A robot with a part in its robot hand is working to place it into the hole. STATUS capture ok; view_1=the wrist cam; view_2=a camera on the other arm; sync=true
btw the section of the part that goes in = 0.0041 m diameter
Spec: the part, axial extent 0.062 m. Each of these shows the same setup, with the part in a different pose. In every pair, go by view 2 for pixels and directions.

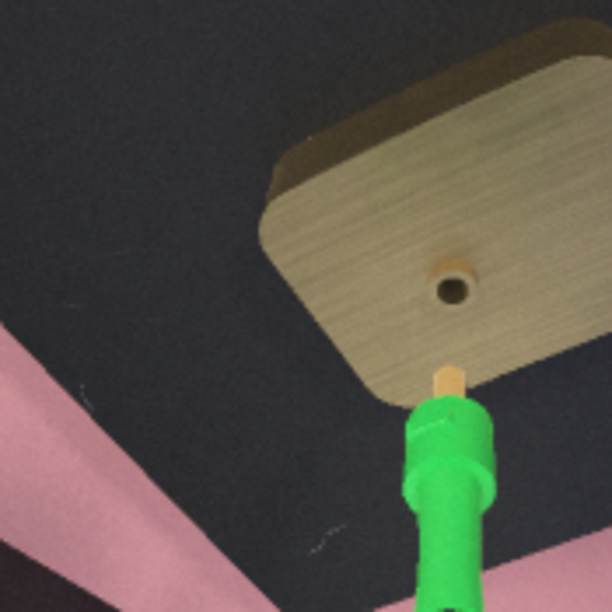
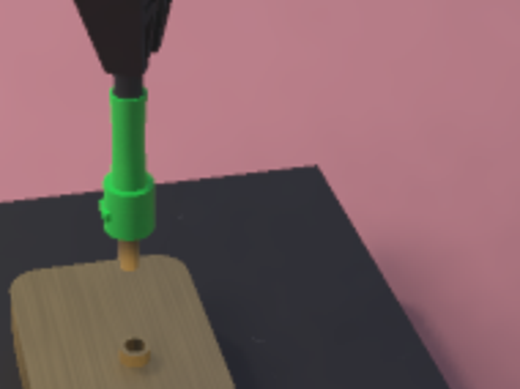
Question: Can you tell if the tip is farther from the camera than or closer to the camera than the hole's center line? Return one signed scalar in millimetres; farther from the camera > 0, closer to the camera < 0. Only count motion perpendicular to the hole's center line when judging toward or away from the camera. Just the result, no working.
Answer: -0.2
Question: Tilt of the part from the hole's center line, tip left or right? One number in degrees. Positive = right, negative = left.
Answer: 0.0
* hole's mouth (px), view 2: (134, 345)
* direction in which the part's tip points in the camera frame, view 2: [0.00, 0.82, 0.58]

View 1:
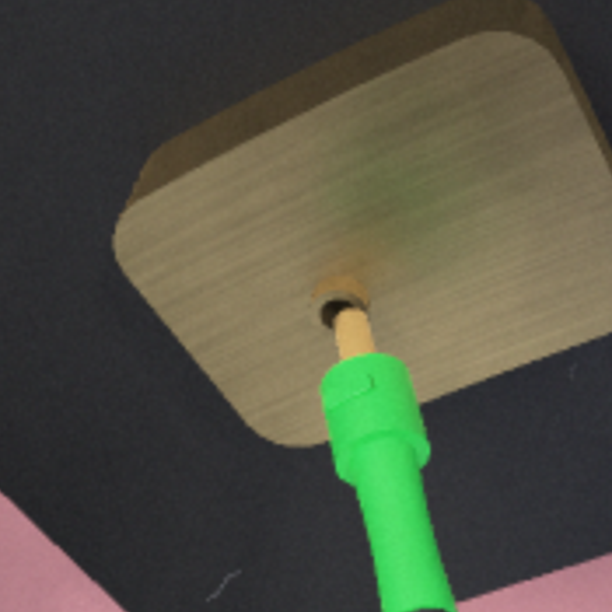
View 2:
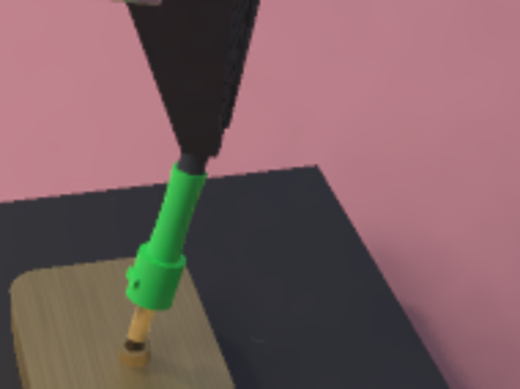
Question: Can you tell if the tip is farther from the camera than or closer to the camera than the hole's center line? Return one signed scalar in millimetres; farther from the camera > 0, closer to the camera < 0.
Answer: 1.4
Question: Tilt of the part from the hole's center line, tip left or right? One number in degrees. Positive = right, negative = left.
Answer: -15.6
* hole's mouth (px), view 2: (134, 345)
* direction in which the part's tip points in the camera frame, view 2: [-0.27, 0.87, 0.42]

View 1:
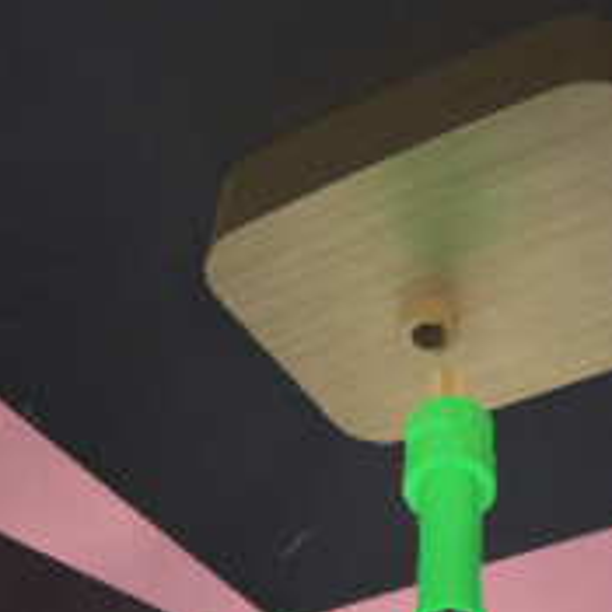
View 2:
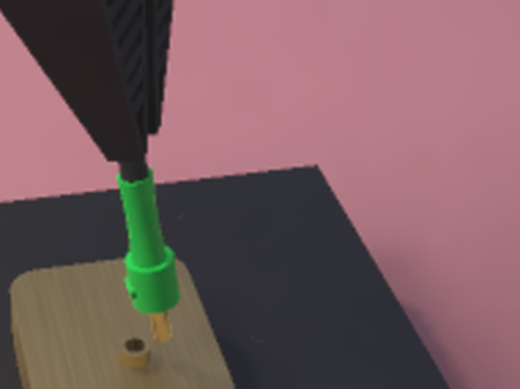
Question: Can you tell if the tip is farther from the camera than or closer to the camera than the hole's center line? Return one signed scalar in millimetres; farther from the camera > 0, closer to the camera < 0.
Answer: 0.9
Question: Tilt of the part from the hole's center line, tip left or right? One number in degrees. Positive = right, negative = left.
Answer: 8.3
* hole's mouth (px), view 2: (134, 345)
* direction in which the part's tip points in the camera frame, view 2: [0.15, 0.83, 0.54]
